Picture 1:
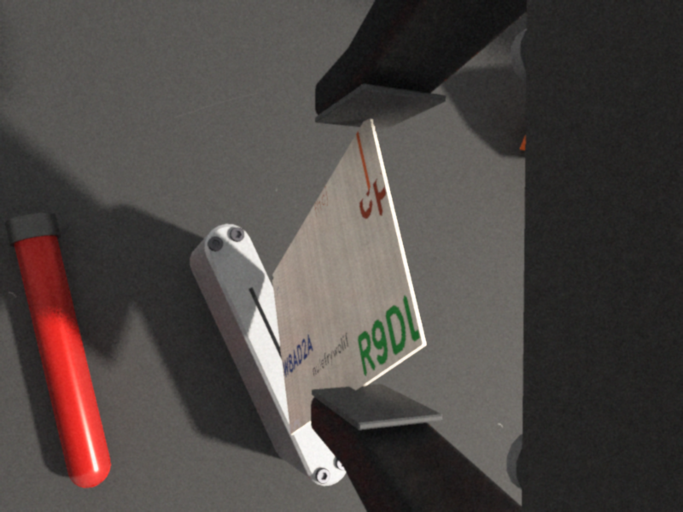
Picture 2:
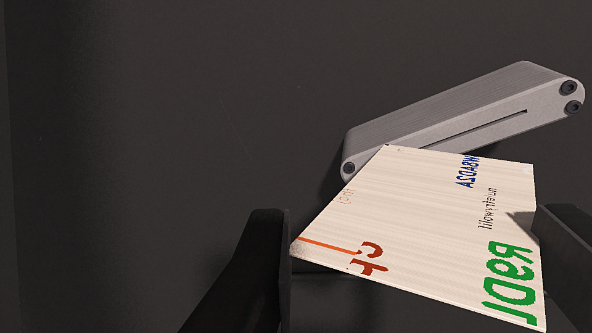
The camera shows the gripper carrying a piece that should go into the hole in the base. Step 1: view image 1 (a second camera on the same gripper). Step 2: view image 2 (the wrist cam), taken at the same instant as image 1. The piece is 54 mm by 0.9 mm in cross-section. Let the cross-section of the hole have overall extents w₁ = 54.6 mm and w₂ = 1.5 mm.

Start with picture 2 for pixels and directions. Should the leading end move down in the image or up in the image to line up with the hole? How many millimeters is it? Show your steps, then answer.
Leading end at (452, 154), hole at (456, 136)
Gap along the axis ≈ 11.3 mm
Pushed straight in, it lands at (447, 144)
Its miss has a component of 8.6 px down in the image
Scale that way ≈ 2.3 px/mm
Offset = 8.6 / 2.3 = 3.7 mm
Answer: 3.7 mm up

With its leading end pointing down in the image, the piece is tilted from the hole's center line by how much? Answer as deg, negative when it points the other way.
0

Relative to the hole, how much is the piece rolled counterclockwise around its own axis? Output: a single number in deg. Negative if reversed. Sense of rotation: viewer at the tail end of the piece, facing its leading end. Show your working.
Across its leading end, its midline runs from (388, 145) to (527, 164)
Matched to the hole, that would run from (391, 169) to (526, 136)
So it's rolled about 24° clockwise
Answer: -24

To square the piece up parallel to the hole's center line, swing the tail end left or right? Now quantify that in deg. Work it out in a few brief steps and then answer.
Leading end at (452, 154)
50 mm back along its center line: (428, 210)
If it were straight, that would be at (492, 221)
The difference has a component of 61.7 px left
At about 3.75 px/mm, that's 61.7 / 3.75 = 16.5 mm
Its tail end leans asin(16.5 / 50) = 19° that way, so its leading end points right
Answer: 19° right
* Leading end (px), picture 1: (281, 350)
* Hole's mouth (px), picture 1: (283, 358)
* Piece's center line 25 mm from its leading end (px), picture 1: (304, 323)
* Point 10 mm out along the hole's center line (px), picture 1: (291, 359)
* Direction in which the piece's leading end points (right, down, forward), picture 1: [-0.35, 0.46, 0.81]
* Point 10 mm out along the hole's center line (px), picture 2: (462, 144)
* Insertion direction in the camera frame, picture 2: [0.16, -0.40, 0.90]
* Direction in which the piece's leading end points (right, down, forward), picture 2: [0.47, -0.35, 0.81]
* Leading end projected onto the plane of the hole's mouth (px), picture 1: (272, 349)

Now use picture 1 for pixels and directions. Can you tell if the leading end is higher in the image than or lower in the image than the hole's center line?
Higher

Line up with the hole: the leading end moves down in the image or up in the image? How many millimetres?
2.6 mm down
